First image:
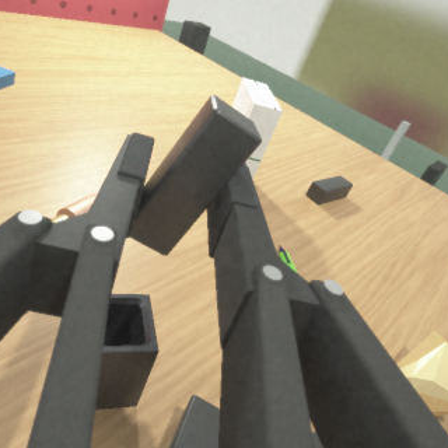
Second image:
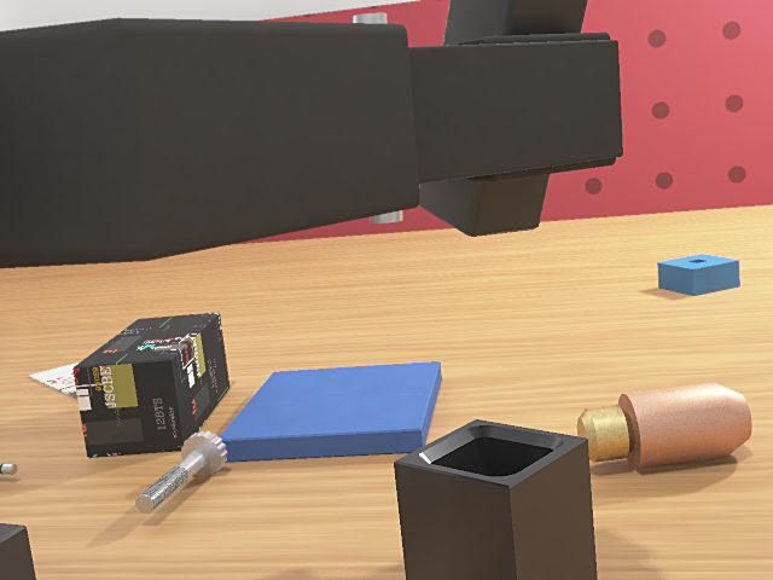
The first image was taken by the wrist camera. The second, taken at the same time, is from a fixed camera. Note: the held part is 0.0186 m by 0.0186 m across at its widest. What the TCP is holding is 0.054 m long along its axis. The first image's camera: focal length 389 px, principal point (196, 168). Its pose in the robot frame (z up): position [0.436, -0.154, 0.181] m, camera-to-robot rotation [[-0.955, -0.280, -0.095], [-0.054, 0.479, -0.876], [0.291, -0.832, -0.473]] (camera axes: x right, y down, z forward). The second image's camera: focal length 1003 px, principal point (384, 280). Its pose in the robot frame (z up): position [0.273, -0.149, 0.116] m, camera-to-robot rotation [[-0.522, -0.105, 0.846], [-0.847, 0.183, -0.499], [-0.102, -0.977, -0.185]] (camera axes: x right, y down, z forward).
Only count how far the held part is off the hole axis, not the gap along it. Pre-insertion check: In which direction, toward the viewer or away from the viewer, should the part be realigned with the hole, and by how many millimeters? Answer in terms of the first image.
Toward the viewer, 2.0 mm
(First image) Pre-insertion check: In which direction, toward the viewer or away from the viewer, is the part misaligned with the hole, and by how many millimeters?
Away from the viewer, 2.0 mm
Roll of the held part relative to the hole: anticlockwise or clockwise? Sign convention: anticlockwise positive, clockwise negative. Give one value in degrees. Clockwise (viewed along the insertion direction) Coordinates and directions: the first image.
-14
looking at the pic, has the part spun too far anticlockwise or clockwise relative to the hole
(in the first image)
clockwise
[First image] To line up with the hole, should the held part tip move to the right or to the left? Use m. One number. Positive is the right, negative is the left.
0.0007
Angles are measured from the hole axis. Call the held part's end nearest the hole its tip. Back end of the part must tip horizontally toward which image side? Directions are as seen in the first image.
Left
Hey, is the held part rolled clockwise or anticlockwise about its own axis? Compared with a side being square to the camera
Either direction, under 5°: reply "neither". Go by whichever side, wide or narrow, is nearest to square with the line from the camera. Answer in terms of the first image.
anticlockwise
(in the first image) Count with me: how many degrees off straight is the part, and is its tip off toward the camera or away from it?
6 degrees, toward the camera.
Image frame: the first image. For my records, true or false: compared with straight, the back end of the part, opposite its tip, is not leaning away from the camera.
False
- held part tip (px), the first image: (146, 231)
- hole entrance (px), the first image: (121, 320)
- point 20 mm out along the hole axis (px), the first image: (131, 288)
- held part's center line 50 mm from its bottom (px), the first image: (229, 125)
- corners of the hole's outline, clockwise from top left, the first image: (96, 300), (141, 301), (147, 341), (97, 343)
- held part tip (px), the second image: (476, 217)
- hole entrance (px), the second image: (490, 449)
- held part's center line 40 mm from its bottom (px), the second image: (515, 13)
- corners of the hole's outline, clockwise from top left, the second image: (422, 457), (480, 426), (558, 440), (503, 474)
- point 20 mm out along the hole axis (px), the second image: (482, 355)
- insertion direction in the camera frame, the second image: [0.10, 0.98, 0.18]
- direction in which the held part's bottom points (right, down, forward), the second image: [-0.14, 0.91, 0.39]
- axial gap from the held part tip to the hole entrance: 0.0479 m
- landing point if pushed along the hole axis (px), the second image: (496, 445)
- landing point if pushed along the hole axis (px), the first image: (120, 316)
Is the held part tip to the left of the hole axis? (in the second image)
no
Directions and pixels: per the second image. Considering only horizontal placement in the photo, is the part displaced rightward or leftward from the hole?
It's displaced rightward.
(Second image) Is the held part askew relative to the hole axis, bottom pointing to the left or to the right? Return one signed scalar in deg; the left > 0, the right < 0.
15
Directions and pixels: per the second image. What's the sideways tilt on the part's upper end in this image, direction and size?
Right, 15°
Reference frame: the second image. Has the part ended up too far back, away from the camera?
Yes
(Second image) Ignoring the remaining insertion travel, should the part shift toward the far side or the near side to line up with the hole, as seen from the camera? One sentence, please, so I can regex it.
It should shift toward the near side.
